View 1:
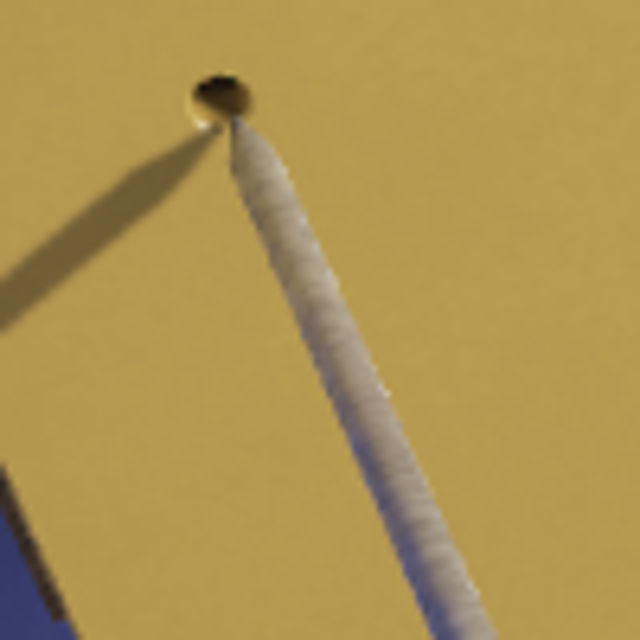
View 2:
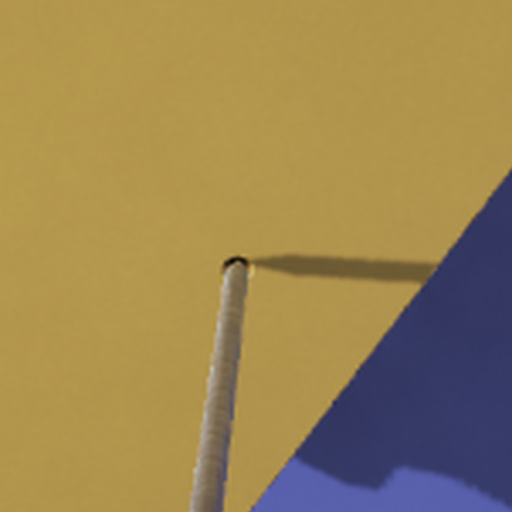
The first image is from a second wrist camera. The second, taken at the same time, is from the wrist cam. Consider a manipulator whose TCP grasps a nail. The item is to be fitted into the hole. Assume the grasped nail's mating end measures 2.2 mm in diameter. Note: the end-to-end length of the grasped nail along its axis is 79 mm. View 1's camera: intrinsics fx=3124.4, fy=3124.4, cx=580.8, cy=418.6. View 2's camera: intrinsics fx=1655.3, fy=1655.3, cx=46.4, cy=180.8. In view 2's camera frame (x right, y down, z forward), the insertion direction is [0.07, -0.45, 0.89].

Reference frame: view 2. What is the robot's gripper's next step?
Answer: Tilt the nail's back end 4° to the right and 10° further from the camera, pivoting on its tip. Move the nail 0.9 mm further from the camera. Then slide it straight in.

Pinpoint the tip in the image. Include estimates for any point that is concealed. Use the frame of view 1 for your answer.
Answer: [234, 117]

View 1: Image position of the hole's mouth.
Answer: [219, 104]

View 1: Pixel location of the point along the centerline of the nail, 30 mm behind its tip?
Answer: [428, 556]

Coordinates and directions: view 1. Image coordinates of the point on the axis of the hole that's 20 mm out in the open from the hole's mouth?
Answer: [256, 368]

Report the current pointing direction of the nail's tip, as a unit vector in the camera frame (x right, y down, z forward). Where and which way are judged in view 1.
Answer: [-0.33, -0.63, 0.70]

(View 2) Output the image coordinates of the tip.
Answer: [238, 262]

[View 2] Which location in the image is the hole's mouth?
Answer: [238, 269]

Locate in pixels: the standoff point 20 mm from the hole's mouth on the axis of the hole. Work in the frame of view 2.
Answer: [246, 387]

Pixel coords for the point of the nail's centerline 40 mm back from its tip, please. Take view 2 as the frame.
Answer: [213, 454]

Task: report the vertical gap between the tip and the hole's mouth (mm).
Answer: 0.2 mm

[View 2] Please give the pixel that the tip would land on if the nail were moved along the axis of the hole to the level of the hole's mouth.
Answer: [238, 261]

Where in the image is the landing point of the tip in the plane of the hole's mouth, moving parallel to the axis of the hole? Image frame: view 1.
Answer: [233, 115]
